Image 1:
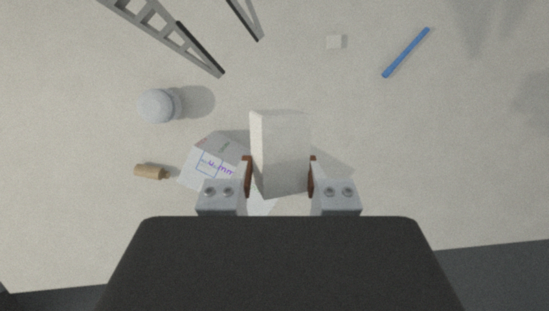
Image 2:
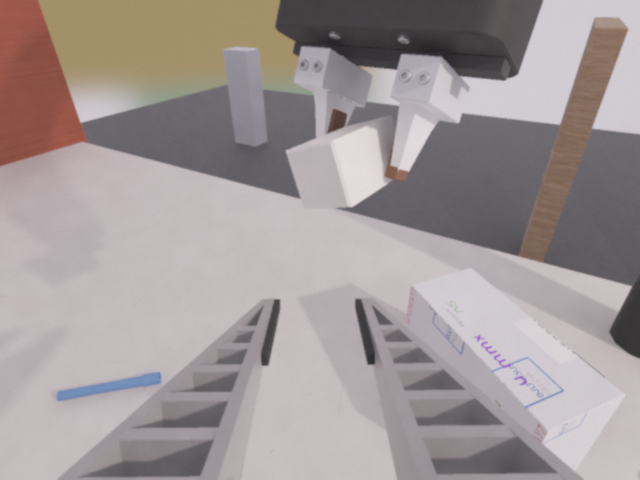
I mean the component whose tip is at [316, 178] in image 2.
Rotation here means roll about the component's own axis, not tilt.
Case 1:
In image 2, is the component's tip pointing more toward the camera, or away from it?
toward
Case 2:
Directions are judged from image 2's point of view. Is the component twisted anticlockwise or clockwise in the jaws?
anticlockwise
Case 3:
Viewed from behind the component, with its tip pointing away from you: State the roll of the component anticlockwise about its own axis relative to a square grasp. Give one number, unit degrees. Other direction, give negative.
-20
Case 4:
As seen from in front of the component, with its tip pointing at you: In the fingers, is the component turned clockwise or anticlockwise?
anticlockwise
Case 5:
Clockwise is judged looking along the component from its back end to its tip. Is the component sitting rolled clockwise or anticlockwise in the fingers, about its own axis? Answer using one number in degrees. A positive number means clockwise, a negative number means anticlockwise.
20
